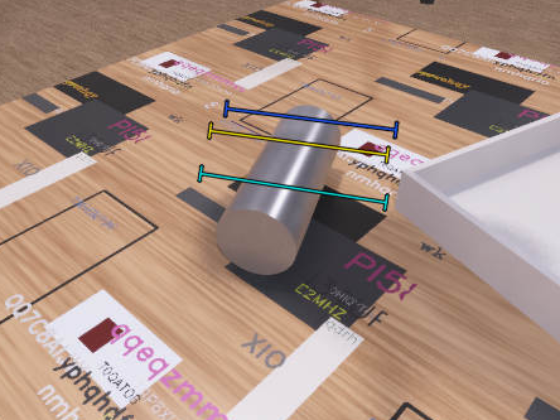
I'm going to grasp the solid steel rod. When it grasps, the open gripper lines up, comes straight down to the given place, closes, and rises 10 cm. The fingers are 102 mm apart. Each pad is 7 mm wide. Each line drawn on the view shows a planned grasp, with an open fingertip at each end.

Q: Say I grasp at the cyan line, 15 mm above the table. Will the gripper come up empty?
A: No
